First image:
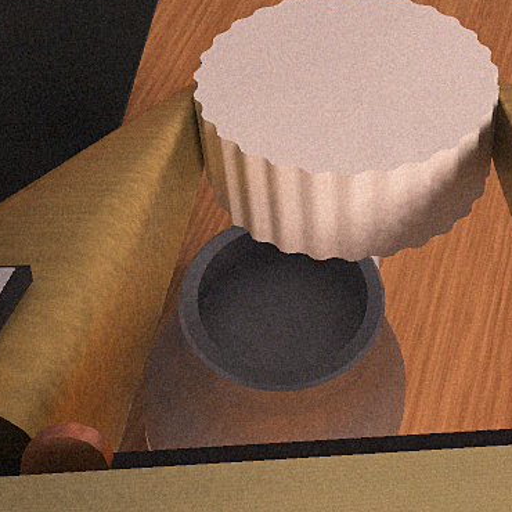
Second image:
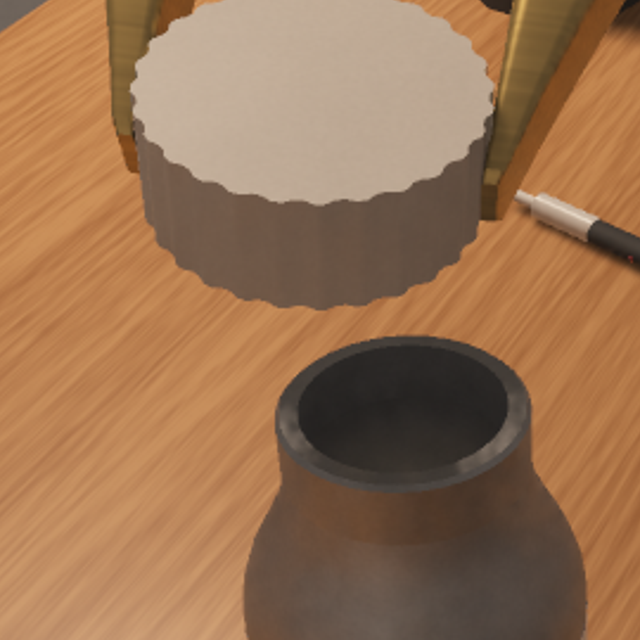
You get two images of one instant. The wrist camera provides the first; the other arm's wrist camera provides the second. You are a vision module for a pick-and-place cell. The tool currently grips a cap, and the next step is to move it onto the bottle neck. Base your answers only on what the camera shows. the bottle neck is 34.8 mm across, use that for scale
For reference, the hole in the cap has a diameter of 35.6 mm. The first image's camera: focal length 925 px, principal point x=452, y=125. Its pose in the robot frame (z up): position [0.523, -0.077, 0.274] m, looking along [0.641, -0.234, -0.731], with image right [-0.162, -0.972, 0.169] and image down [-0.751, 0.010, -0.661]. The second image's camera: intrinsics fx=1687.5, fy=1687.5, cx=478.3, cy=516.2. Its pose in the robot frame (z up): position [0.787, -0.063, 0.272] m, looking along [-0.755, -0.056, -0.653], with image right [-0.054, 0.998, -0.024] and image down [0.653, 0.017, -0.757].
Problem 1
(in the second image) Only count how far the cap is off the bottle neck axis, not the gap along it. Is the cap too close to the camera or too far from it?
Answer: Too close
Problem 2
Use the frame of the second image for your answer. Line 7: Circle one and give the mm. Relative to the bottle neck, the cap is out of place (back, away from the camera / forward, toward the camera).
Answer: Forward, toward the camera, 1 mm
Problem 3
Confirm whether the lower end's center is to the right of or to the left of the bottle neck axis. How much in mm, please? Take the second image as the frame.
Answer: left, 9 mm
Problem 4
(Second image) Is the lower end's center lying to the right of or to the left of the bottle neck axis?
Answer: left
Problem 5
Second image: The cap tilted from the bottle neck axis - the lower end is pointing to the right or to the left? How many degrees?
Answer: left, 4°
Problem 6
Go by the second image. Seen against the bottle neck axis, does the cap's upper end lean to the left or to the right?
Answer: right
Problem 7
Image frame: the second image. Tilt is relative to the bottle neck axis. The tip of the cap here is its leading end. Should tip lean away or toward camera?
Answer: toward
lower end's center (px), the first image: x=350, y=155
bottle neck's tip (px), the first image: x=284, y=294
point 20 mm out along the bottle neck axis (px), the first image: x=288, y=225
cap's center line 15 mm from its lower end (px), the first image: x=348, y=73
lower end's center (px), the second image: x=316, y=192
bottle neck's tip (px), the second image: x=402, y=406
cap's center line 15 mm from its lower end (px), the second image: x=314, y=88
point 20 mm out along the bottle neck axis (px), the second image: x=394, y=279
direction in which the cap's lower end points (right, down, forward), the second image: [-0.06, 0.64, 0.77]
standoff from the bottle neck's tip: 34 mm
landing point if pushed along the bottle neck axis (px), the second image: x=338, y=415
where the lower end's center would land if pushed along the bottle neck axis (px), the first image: x=333, y=279
